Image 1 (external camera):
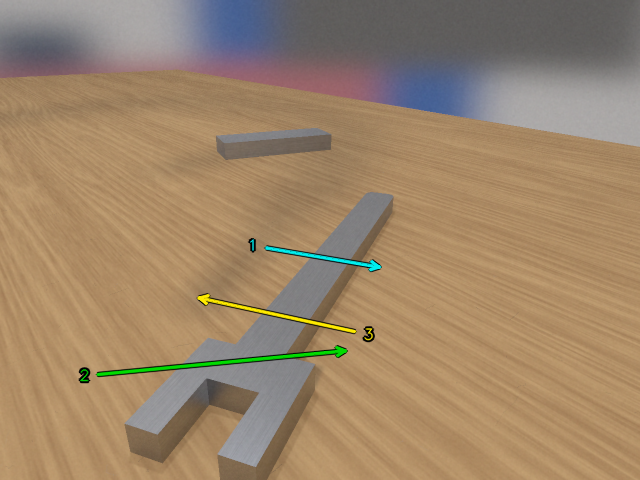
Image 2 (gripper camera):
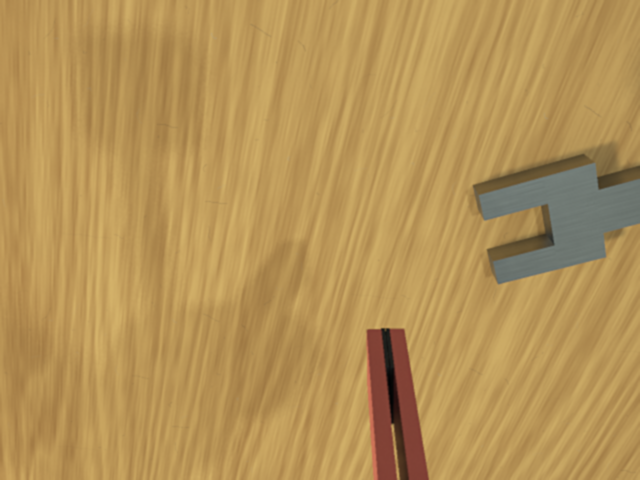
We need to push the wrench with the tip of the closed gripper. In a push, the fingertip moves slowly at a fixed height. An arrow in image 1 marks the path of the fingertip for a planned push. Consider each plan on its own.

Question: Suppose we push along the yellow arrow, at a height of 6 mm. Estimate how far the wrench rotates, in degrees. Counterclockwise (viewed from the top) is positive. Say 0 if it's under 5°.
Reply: -29

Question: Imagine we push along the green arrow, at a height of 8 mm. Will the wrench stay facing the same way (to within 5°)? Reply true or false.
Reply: false
